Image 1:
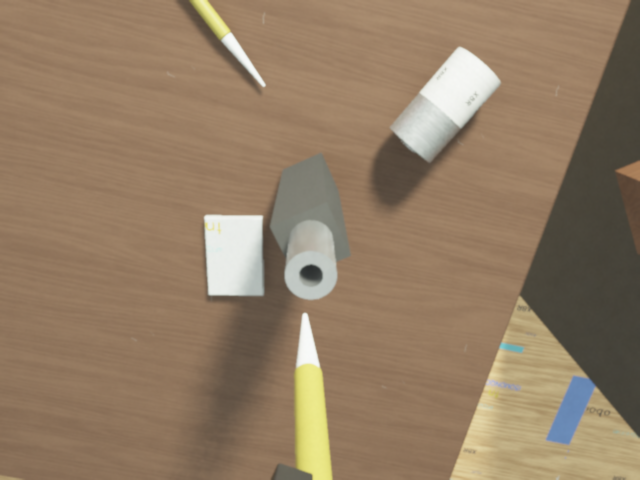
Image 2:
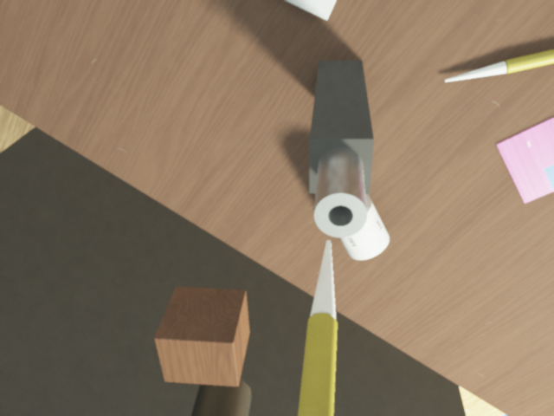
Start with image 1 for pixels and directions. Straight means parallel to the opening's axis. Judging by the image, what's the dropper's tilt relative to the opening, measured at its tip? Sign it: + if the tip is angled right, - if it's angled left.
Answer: -2°
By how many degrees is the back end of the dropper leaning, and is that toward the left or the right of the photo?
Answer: 2°, toward the right.
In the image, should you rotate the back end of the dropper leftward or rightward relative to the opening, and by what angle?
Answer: Leftward, 2°
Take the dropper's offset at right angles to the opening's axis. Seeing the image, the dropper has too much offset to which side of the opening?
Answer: The left
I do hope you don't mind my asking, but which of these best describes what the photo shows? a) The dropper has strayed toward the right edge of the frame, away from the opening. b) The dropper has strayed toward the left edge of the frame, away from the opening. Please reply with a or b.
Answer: b
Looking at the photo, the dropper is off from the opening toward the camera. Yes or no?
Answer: No
